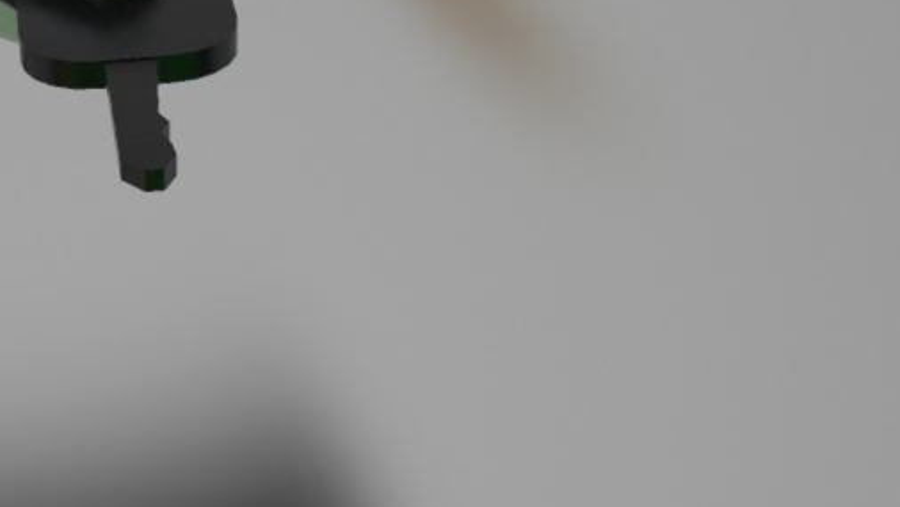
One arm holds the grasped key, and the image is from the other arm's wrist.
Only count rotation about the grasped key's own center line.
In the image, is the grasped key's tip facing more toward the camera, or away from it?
toward
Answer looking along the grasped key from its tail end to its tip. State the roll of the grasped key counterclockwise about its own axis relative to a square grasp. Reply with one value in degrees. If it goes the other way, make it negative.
-9
